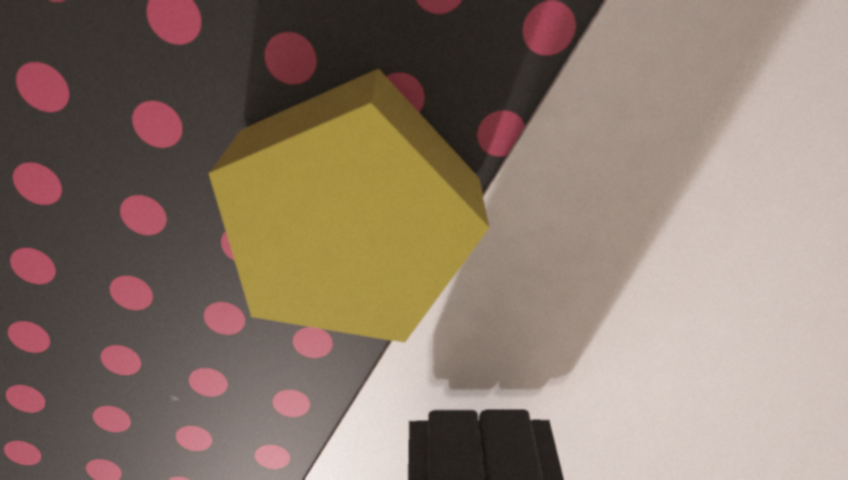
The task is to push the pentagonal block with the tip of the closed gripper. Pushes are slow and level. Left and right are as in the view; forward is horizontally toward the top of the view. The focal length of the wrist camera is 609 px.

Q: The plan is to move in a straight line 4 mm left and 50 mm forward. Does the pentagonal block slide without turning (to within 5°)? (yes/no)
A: no

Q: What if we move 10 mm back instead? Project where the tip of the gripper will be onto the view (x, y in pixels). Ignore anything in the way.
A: [475, 468]

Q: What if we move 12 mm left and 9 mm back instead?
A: [412, 463]
